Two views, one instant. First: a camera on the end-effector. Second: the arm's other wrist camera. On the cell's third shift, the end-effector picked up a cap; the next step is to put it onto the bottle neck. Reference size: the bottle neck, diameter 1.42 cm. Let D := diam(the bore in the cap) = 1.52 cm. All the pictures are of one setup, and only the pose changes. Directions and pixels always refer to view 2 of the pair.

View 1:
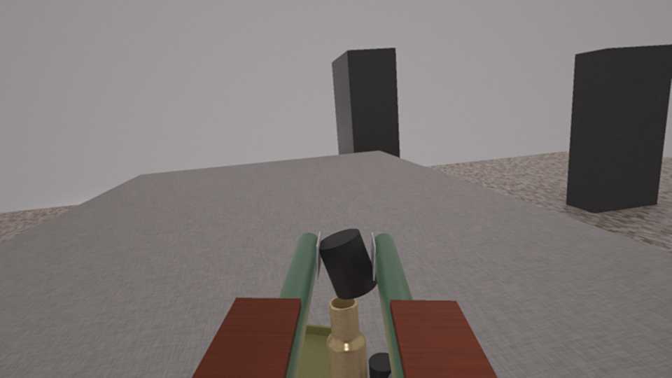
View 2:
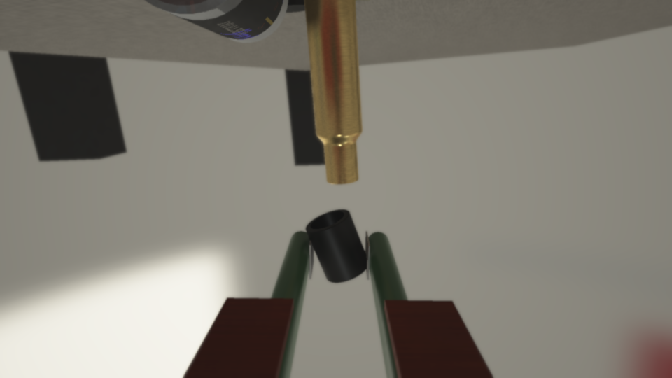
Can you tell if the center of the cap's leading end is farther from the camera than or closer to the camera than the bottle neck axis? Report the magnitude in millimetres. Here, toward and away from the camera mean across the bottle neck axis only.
closer, 11.6 mm
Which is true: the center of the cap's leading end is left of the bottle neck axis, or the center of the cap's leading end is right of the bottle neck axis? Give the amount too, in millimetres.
left, 8.0 mm
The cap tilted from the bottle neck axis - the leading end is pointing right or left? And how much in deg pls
left, 16.4°
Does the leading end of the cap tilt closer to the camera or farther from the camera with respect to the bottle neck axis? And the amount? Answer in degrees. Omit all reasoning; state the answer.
closer, 0.8°
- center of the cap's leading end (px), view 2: [327, 219]
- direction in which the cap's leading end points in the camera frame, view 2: [-0.35, -0.90, -0.26]

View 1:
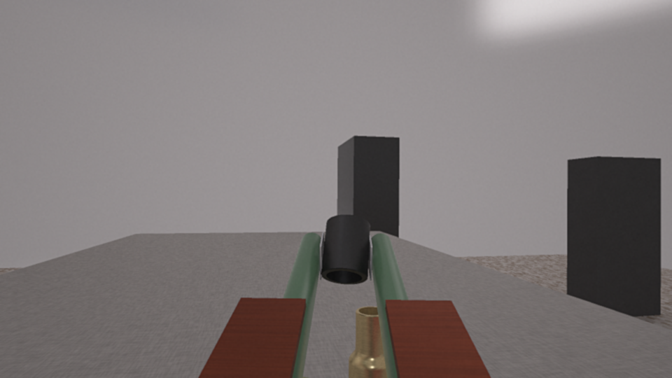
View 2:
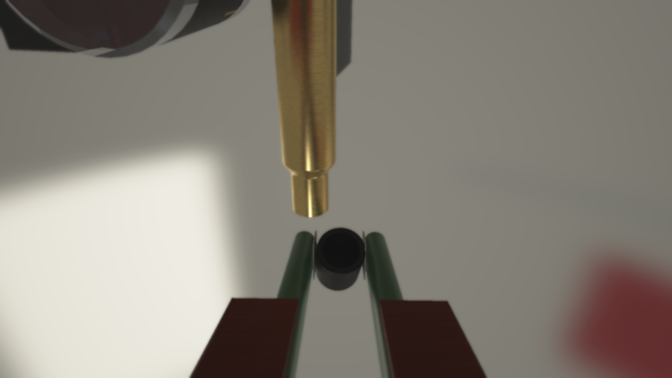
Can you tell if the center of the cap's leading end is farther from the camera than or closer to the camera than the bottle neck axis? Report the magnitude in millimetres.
closer, 6.5 mm
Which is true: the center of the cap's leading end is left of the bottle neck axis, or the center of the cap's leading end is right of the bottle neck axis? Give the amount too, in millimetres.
right, 11.9 mm
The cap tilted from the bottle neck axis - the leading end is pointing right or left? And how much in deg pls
right, 2.4°
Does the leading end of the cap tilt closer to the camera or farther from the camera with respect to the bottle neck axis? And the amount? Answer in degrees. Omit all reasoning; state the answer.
closer, 31.6°
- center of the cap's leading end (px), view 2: [341, 249]
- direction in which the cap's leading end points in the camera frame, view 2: [0.05, -0.50, -0.87]

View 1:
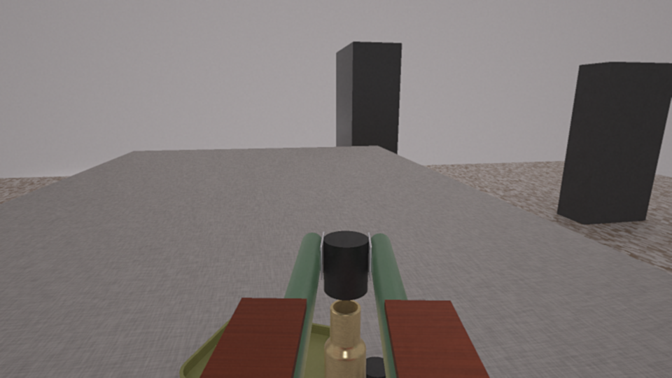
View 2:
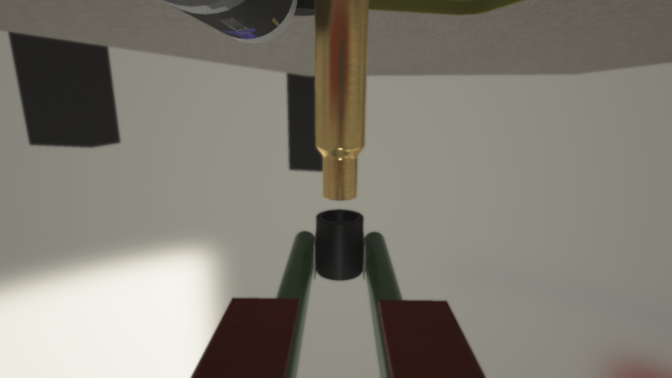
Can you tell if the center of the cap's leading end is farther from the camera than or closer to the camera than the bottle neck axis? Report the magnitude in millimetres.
0.0 mm
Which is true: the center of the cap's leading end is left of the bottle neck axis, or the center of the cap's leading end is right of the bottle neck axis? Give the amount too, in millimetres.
0.0 mm
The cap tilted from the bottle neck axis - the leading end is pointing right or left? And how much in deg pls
0.0°
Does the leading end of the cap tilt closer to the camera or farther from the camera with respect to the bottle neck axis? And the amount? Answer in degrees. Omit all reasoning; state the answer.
0.0°
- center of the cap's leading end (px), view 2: [339, 216]
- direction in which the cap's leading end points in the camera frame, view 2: [0.00, -0.97, -0.24]

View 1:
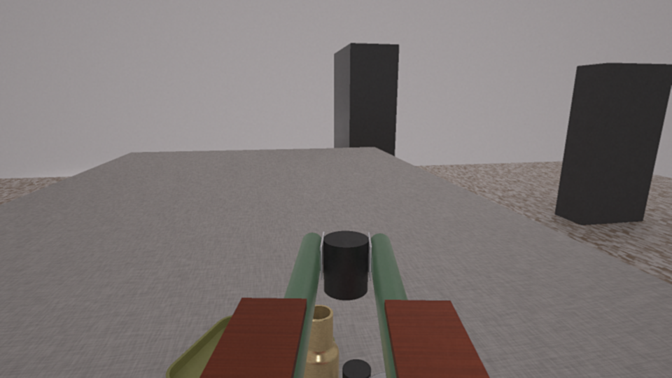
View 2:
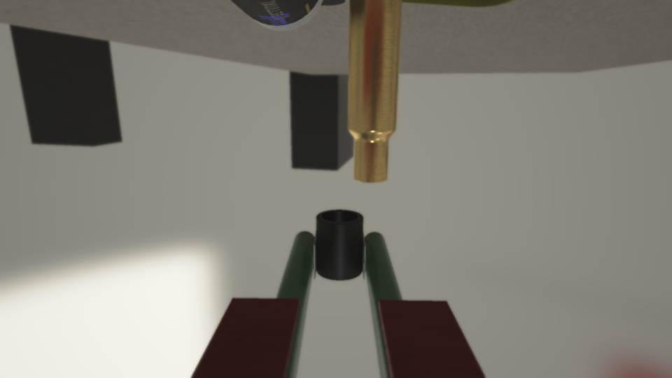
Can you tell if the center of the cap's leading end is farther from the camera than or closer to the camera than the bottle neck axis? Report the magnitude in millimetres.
closer, 5.5 mm
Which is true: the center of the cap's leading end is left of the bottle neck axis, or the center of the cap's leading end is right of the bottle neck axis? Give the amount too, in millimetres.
left, 12.7 mm
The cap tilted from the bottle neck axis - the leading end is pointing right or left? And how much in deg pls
0.0°
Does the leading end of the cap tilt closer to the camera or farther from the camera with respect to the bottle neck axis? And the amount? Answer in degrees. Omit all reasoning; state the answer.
0.0°
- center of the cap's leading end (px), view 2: [339, 216]
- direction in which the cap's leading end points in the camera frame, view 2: [0.00, -0.97, -0.24]

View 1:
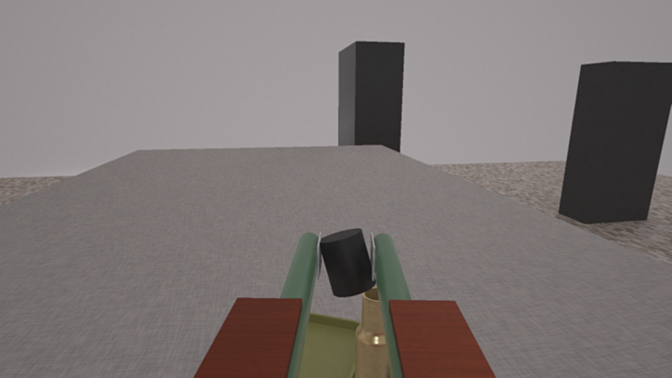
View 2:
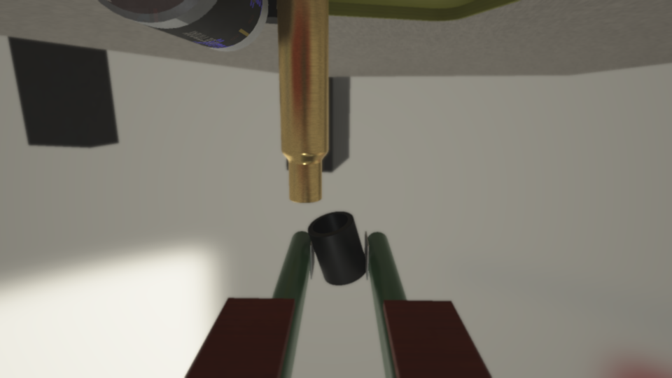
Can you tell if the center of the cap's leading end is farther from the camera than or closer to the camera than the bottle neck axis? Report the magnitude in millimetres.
closer, 9.7 mm
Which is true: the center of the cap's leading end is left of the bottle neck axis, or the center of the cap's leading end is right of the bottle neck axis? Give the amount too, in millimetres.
right, 10.3 mm
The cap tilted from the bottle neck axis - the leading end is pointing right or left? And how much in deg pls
left, 16.3°
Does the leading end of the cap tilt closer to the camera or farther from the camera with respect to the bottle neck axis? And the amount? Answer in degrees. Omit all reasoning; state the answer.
closer, 8.9°
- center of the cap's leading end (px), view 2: [330, 223]
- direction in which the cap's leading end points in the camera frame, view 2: [-0.27, -0.88, -0.39]

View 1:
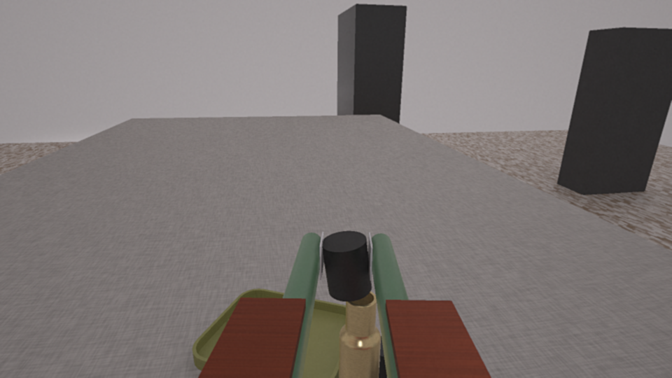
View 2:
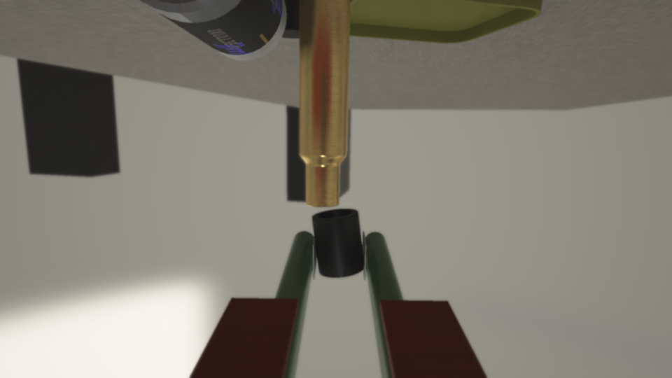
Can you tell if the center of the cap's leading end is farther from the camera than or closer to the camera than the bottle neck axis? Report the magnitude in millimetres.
farther, 0.2 mm
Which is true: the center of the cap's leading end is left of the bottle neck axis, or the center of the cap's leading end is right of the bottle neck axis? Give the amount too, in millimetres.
right, 5.2 mm
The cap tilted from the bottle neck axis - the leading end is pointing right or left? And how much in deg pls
left, 7.7°
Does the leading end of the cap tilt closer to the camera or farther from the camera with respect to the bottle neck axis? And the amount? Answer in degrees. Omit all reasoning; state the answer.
farther, 0.3°
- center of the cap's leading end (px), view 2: [334, 213]
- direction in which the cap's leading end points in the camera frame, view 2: [-0.12, -0.98, -0.15]
